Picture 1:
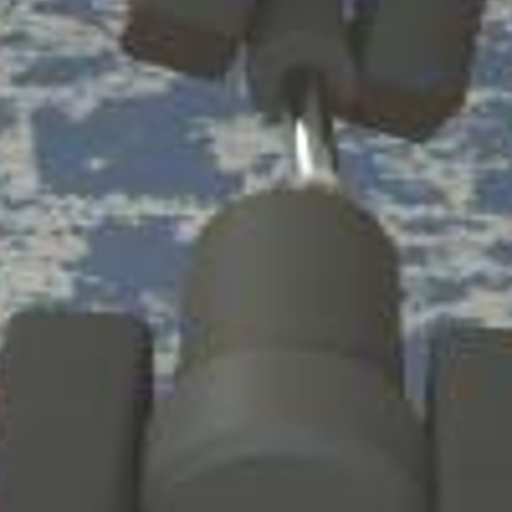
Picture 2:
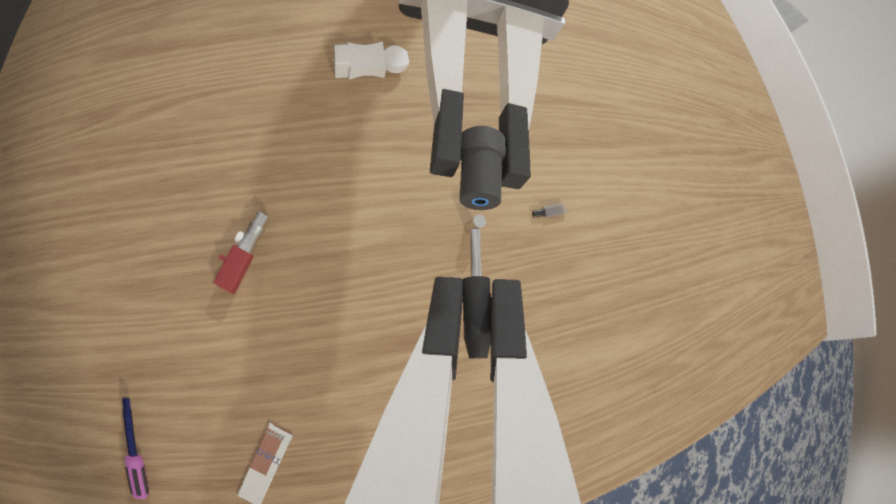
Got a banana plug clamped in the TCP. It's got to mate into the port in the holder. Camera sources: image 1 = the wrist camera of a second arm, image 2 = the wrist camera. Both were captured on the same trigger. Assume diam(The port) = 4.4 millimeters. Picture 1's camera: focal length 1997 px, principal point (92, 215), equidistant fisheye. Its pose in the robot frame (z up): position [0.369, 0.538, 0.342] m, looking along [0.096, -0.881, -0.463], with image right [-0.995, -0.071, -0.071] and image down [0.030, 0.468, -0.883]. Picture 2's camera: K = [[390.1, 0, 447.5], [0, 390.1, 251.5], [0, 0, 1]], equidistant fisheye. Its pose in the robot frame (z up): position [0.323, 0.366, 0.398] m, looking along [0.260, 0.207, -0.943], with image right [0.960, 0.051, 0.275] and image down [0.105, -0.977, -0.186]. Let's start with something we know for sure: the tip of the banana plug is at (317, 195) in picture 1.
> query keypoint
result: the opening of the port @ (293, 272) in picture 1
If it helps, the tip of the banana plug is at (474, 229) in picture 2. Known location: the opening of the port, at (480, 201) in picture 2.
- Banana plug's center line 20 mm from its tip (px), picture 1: (300, 69)
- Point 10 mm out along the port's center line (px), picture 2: (479, 227)
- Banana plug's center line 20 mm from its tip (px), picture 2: (476, 284)
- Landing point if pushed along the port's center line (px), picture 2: (475, 201)
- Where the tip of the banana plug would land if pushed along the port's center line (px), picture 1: (315, 279)
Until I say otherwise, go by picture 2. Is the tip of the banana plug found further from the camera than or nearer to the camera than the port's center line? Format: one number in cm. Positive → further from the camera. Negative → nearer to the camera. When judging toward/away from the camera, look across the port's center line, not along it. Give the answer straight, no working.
0.01
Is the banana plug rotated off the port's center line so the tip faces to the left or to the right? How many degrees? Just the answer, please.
4.0° left
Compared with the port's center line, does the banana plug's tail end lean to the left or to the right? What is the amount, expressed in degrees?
4.0° right
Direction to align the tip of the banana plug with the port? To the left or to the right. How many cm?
0.17 cm right
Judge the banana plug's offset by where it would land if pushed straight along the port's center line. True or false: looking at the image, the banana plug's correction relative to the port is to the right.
True
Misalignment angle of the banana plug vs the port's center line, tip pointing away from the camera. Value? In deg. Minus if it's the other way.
-2.8
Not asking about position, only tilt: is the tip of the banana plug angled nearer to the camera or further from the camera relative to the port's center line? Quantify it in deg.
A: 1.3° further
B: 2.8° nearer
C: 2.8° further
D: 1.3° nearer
B
